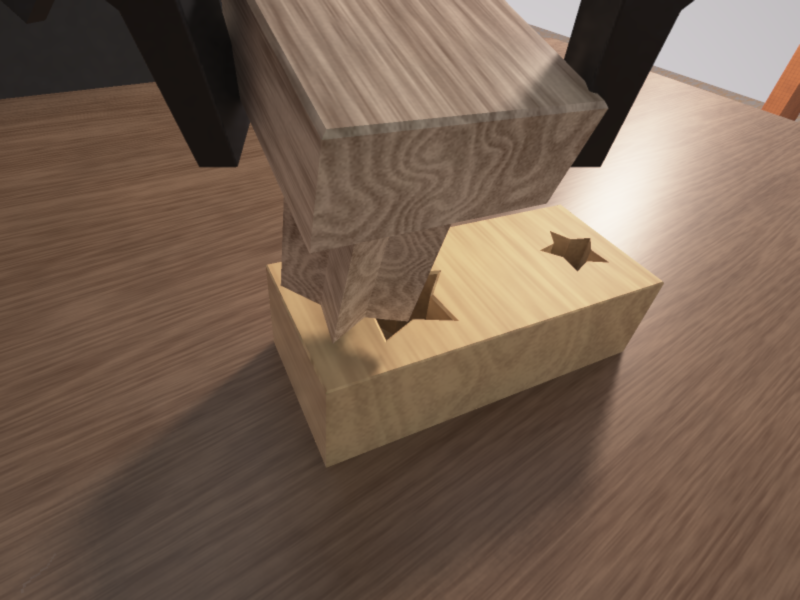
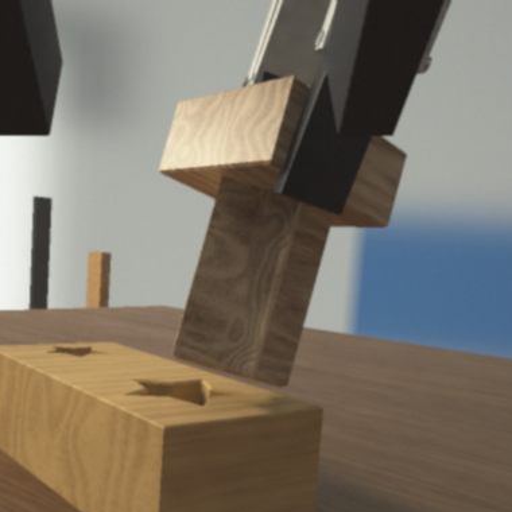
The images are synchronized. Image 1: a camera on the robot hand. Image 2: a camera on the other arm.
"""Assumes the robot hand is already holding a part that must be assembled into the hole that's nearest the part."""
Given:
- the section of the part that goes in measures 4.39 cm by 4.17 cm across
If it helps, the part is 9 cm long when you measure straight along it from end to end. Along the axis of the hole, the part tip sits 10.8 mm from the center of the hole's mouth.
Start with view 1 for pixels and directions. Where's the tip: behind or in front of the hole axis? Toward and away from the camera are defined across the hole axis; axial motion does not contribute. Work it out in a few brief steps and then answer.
View 1: tip at (349, 289), hole at (397, 295)
View 2: tip at (222, 371), hole at (182, 389)
Let g be the gap along the axis, d the offset away from view 1's camera, and s the offset to the right in view 1
s ≈ -17.3 mm
In view 1 it looks 0.0 mm out along the axis: 0.76 g + 0.65 d + 0.04 s = 0.0
In view 2 it looks 13.7 mm across the axis (right is positive): -0.99 d - 0.14 s = 13.7
Solving: g = 10.7 mm, d = -11.4 mm
Answer: in front
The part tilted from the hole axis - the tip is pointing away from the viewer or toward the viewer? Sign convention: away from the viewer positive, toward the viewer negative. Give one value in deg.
13
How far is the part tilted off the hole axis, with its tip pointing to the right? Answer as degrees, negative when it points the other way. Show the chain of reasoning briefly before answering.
Tip at (349, 289)
50 mm back along its center line: (375, 178)
If it were straight, that would be at (355, 151)
The difference has a component of 24.0 px to the right
At about 3.75 px/mm, that's 24.0 / 3.75 = 6.4 mm
Its rear end leans asin(6.4 / 50) = 7° that way, so its tip points to the left
Answer: -7
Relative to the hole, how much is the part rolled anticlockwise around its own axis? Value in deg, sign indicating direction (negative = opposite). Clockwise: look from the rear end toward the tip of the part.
1
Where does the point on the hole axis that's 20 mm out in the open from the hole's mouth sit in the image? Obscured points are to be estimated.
(402, 252)
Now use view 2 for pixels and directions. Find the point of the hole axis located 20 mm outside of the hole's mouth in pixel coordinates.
(185, 336)
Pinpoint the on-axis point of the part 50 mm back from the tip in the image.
(260, 233)
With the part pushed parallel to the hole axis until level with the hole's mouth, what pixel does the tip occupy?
(220, 401)
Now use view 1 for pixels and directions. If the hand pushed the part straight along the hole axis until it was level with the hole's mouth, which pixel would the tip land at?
(348, 312)
